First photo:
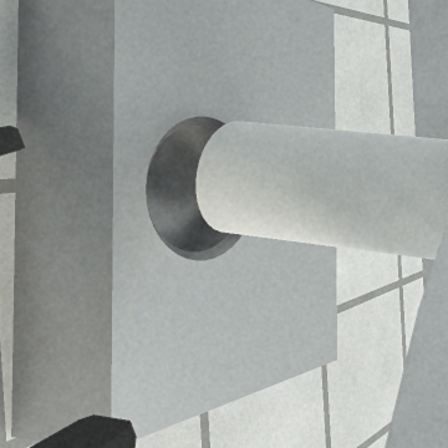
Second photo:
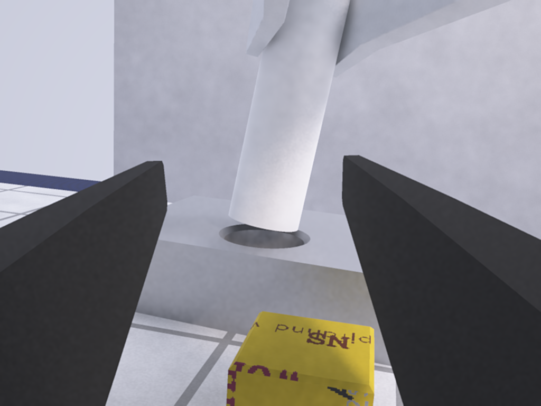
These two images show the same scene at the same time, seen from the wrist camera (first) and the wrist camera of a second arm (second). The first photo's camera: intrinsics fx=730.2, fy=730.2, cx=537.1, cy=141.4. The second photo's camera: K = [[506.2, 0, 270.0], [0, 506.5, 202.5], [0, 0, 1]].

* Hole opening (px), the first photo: (205, 188)
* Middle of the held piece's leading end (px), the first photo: (234, 176)
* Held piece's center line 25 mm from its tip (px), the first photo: (330, 187)
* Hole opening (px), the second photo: (264, 235)
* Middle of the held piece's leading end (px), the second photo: (263, 221)
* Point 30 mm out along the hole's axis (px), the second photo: (270, 151)
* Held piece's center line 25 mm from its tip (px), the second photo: (277, 155)
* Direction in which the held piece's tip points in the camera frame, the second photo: [-0.21, 0.97, 0.14]
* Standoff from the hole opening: 3.5 mm
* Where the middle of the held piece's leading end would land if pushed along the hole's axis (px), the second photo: (262, 230)
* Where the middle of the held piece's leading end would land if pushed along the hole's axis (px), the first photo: (222, 177)
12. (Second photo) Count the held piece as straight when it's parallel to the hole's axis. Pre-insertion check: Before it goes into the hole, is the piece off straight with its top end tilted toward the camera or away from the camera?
Its top end is tilted 3° away from the camera.
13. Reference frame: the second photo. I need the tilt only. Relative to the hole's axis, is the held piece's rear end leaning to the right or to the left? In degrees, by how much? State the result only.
8° right
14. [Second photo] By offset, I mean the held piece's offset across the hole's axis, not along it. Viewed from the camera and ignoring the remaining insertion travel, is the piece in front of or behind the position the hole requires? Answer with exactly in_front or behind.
behind
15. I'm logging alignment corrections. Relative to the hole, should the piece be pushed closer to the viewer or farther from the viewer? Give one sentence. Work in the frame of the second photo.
It should be pushed closer to the viewer.
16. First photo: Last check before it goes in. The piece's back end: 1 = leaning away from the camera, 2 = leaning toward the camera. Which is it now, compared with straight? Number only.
1
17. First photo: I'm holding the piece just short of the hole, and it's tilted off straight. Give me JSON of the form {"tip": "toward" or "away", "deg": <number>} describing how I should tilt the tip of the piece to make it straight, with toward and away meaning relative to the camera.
{"tip": "away", "deg": 6}
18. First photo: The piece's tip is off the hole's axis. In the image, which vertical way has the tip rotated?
Up
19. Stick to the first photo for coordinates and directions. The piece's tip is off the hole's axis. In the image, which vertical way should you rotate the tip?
Down
